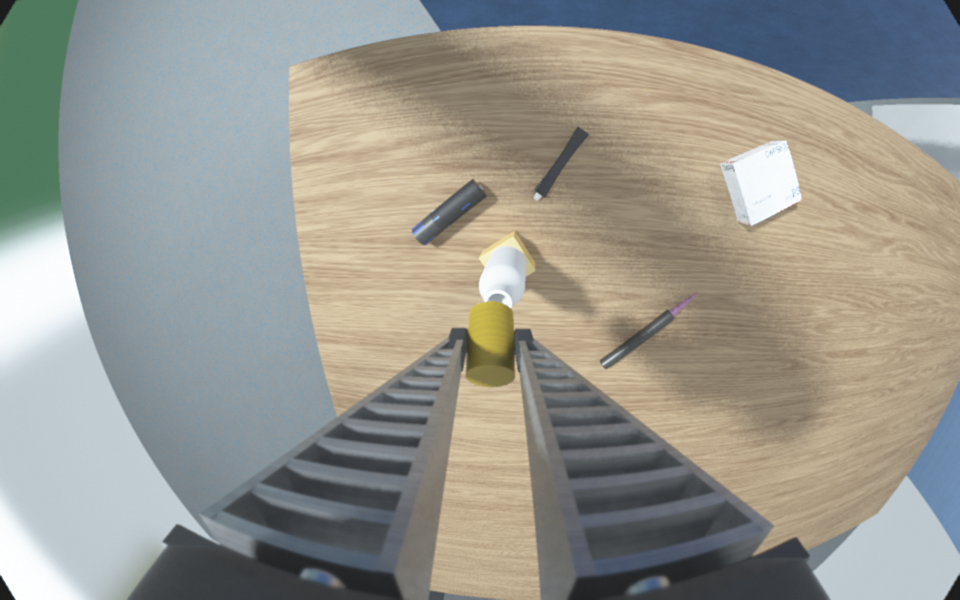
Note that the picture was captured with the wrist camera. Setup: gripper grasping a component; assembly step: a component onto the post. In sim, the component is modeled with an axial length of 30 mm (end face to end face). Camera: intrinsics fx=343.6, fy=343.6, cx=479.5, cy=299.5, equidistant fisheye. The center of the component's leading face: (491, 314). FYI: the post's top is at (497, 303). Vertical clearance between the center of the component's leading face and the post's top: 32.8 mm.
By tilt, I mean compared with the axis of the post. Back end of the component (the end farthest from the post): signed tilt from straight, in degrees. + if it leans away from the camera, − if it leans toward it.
29°
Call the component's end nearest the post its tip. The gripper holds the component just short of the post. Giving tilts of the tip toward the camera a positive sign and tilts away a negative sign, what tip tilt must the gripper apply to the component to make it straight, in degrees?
-29°
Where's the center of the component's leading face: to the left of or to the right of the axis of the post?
left
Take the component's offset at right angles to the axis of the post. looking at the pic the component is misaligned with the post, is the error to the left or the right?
to the left
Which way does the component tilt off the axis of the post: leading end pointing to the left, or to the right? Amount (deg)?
left, 11°
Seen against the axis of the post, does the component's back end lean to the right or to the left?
right
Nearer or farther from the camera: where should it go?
farther
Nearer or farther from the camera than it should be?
nearer
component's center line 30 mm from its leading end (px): (490, 376)
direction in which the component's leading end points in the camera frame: [0.03, -0.78, 0.63]
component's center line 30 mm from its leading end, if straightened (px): (482, 347)
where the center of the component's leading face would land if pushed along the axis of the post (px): (497, 290)
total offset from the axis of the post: 7.7 mm
